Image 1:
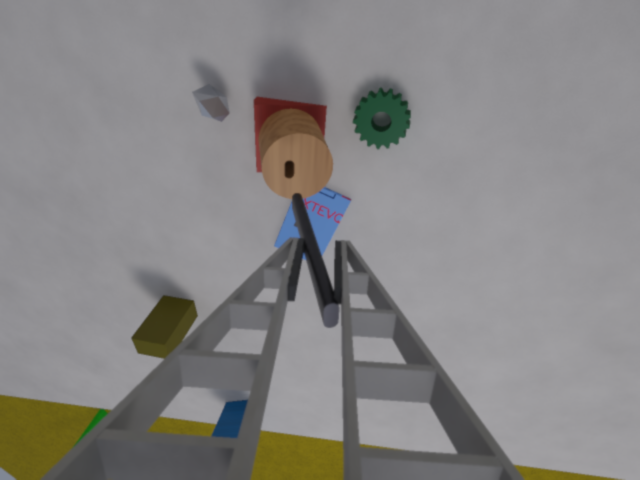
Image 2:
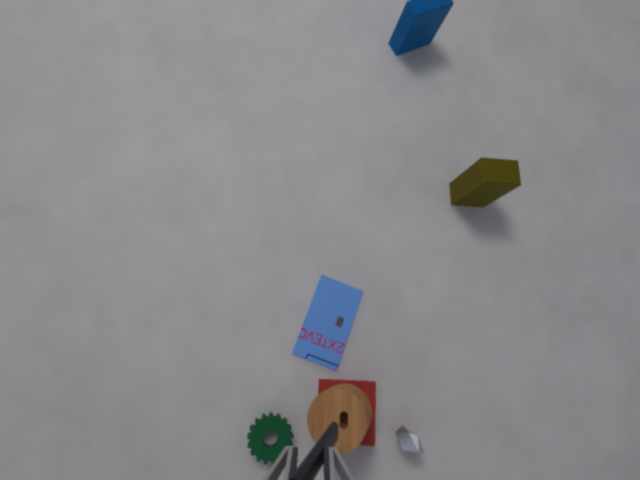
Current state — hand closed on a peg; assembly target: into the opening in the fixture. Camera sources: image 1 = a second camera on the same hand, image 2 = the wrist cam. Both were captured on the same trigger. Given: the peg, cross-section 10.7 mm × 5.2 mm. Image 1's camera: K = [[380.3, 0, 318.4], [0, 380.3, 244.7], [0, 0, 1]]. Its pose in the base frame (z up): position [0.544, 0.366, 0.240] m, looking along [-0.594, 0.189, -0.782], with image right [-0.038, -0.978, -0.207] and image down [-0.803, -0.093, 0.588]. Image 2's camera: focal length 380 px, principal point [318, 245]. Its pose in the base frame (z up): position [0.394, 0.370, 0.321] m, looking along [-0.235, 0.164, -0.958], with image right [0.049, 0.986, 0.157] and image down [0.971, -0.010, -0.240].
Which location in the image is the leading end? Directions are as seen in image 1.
[297, 202]

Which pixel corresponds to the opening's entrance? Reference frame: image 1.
[289, 169]

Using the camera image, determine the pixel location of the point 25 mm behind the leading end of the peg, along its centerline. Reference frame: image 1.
[304, 228]

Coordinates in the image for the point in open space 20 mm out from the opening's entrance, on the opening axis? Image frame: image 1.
[293, 186]

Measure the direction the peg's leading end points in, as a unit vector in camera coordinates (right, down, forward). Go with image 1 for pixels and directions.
[-0.18, -0.54, 0.82]

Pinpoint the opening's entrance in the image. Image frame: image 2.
[343, 420]

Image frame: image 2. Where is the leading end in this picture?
[334, 431]

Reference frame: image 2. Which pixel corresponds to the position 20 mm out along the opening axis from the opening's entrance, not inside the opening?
[338, 425]

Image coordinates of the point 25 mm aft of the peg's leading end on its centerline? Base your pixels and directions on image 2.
[325, 445]

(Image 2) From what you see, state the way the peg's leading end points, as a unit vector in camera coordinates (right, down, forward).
[0.23, 0.18, 0.96]

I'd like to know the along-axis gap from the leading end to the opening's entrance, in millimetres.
36 mm

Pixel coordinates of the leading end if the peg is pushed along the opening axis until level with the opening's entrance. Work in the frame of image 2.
[343, 420]

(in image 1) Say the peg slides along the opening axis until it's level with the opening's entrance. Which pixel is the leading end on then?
[289, 169]

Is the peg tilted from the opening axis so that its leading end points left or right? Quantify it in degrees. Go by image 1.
Left, 1.8°

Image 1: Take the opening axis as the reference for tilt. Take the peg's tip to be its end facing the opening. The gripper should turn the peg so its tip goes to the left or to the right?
So the tip goes to the right.

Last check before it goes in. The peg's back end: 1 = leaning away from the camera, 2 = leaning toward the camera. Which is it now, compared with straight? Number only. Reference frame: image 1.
2

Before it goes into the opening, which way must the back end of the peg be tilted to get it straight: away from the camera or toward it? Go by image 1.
The back end must be tilted 4.4° away from the camera.

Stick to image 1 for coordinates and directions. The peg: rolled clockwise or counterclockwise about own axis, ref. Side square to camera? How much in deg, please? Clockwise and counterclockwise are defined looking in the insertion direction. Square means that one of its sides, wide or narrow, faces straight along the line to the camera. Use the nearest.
Clockwise, 14.4°
